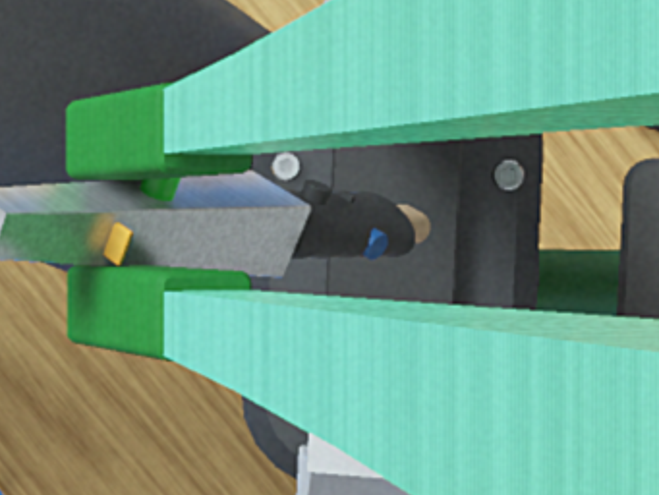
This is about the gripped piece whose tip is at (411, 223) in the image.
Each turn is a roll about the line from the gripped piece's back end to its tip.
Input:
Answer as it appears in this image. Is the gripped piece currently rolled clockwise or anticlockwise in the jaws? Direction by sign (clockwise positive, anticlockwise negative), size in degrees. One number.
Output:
26.7
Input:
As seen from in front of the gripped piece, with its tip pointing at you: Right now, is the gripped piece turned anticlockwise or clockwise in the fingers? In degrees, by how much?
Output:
26.7° anticlockwise
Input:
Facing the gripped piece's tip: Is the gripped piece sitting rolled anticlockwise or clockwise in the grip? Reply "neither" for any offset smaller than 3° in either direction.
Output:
anticlockwise
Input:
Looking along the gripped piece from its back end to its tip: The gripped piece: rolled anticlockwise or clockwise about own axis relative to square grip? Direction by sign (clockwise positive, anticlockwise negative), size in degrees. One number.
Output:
26.7
